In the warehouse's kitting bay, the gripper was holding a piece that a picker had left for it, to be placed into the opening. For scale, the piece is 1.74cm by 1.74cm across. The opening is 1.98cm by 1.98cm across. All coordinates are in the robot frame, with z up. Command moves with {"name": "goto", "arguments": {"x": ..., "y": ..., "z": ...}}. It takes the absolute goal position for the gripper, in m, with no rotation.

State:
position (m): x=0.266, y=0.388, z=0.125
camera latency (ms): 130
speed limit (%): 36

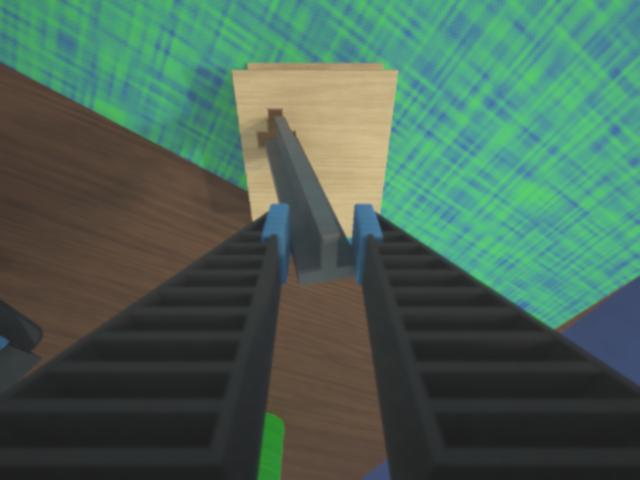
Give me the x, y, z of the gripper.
x=0.266, y=0.388, z=0.125
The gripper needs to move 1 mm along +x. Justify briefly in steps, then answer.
Now at x=0.266, y=0.388, z=0.125
Move by x=0.001, y=0.000, z=0.000
x: 0.266 + 0.001 = 0.267
y: 0.388 + 0.000 = 0.388
z: 0.125 + 0.000 = 0.125
Final answer: {"name": "goto", "arguments": {"x": 0.267, "y": 0.388, "z": 0.125}}
